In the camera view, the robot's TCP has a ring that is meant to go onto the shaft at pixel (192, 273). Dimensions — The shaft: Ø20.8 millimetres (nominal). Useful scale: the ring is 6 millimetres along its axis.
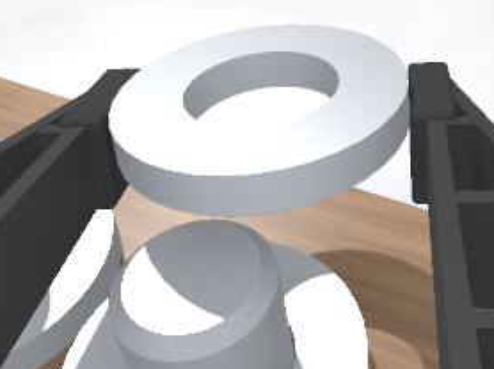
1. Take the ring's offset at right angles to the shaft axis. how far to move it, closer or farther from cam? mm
closer, 19.0 mm
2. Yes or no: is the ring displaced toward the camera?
No
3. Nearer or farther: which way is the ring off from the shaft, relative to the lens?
Farther
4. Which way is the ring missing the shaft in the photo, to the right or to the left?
It's missing it to the right.
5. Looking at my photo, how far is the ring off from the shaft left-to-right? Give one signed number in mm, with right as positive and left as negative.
+13.2 mm
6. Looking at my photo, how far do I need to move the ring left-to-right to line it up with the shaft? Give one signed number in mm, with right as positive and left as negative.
-13.2 mm
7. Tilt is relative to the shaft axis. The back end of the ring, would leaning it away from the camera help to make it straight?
No
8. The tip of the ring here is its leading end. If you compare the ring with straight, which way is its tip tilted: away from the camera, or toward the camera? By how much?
Toward the camera, 9 degrees
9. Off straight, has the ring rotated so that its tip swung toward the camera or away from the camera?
Toward the camera
